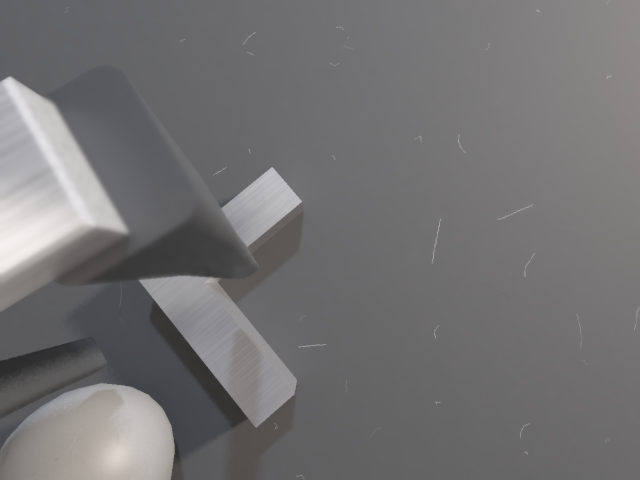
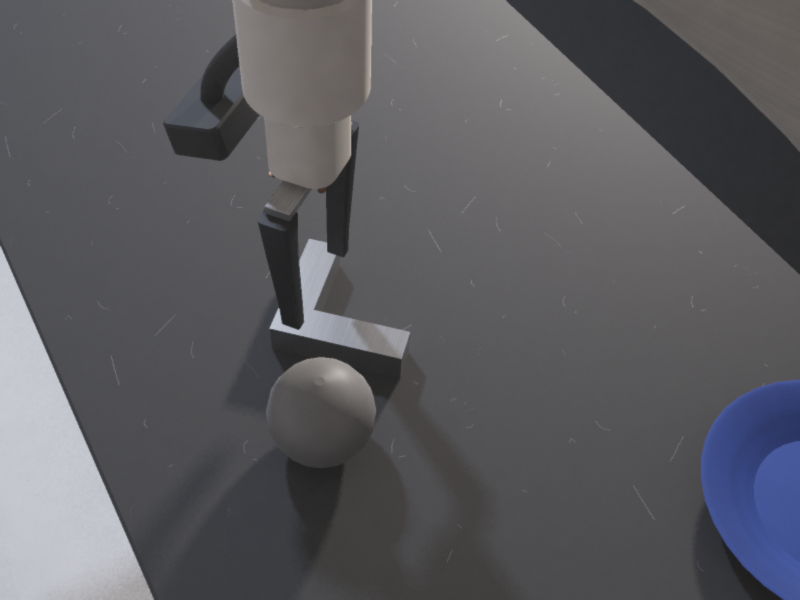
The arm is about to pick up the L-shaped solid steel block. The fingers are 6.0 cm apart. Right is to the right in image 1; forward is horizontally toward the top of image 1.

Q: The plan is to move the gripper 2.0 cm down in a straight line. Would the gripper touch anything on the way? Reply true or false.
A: false
